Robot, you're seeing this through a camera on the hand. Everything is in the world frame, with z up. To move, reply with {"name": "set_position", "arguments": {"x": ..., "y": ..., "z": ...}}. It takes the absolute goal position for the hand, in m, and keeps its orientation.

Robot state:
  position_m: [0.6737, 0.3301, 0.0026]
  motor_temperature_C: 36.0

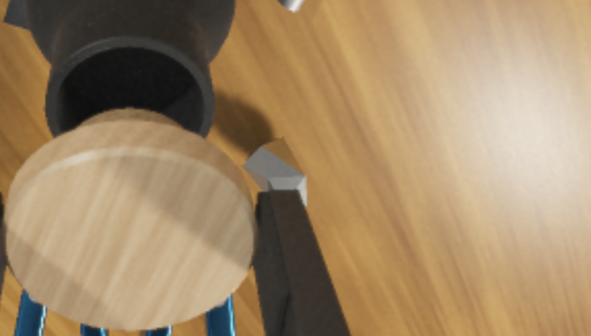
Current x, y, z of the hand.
[0.6737, 0.3301, 0.0026]

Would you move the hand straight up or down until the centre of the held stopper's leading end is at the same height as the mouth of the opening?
{"name": "set_position", "arguments": {"x": 0.6737, "y": 0.3301, "z": -0.0164}}

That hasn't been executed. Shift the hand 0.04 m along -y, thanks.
{"name": "set_position", "arguments": {"x": 0.6737, "y": 0.2901, "z": 0.0026}}
